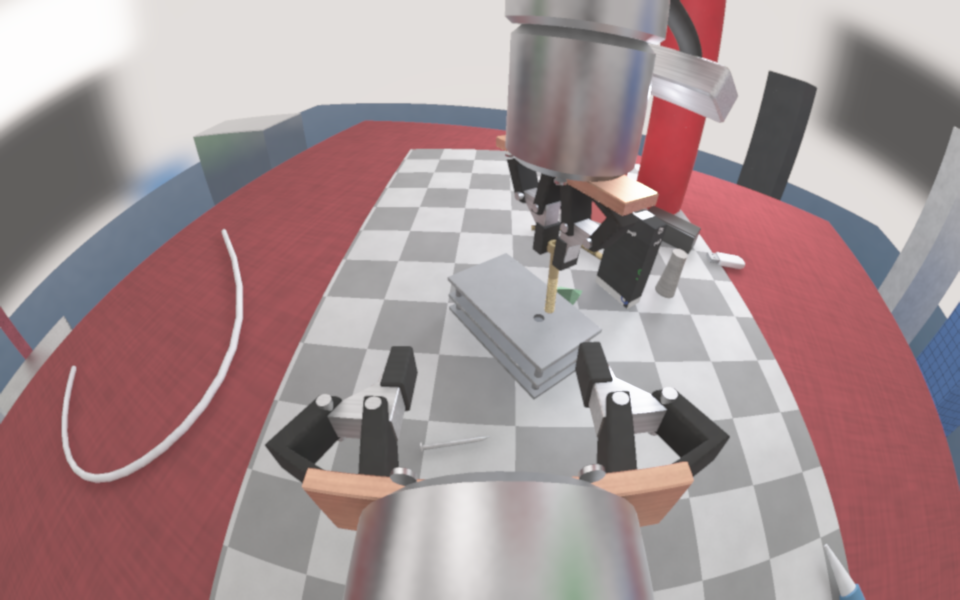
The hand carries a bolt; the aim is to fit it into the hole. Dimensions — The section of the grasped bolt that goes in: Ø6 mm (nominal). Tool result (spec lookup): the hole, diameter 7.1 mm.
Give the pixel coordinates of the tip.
(549, 310)
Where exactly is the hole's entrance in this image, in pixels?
(538, 317)
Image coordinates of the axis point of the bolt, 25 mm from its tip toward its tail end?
(553, 274)
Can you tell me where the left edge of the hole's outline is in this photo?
(533, 316)
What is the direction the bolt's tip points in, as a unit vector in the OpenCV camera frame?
[0.01, 0.82, 0.57]
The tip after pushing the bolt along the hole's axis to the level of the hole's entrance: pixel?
(547, 319)
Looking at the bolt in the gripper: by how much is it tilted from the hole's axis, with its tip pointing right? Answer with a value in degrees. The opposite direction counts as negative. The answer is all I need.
4
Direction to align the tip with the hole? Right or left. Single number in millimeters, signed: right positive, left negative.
-5.2
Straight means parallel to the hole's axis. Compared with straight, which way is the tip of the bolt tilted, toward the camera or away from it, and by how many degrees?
Toward the camera, 7°
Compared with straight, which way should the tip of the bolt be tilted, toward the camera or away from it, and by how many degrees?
Away from the camera, 7°
